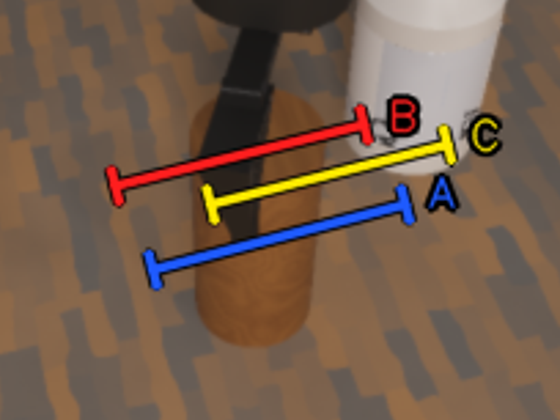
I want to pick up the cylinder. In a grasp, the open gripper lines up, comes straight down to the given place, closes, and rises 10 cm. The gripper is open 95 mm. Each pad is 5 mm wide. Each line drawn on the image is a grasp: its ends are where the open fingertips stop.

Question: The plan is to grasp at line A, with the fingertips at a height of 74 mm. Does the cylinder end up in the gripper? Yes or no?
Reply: No
